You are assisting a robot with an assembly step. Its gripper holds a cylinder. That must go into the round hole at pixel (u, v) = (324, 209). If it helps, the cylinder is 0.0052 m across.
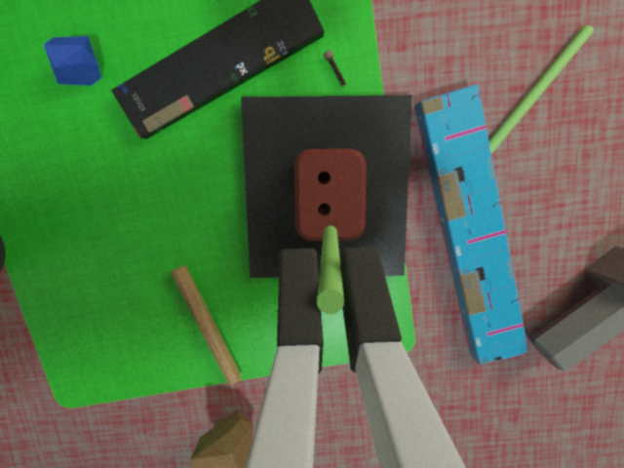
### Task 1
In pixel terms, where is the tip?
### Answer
[330, 232]
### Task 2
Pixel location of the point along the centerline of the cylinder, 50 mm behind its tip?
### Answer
[330, 269]
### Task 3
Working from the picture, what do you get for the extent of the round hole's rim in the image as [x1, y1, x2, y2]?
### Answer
[317, 203, 330, 215]
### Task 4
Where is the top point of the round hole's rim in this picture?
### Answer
[324, 203]
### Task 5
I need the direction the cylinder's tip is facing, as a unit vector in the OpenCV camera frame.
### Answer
[0.05, -0.20, 0.98]
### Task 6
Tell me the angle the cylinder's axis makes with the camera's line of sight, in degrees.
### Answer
11°
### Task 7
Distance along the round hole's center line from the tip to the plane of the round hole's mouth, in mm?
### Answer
Hard to tell when looking along the axis: roughly 0 to 13 mm. A look from the side would help.
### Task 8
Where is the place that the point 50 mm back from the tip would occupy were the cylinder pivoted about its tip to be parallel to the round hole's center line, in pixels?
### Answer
[341, 269]
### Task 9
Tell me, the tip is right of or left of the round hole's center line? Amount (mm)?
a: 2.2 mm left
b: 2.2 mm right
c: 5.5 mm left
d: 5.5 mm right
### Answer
b
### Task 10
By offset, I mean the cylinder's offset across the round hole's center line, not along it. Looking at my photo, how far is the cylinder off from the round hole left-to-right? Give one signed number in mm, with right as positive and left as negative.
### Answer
+2.2 mm
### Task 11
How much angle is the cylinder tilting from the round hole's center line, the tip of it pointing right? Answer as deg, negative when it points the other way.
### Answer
3
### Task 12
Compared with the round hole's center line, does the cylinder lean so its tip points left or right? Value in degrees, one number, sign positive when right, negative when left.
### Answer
3
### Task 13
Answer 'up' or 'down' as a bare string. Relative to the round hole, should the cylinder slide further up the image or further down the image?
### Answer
up
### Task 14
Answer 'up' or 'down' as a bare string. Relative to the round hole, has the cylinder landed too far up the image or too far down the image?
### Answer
down
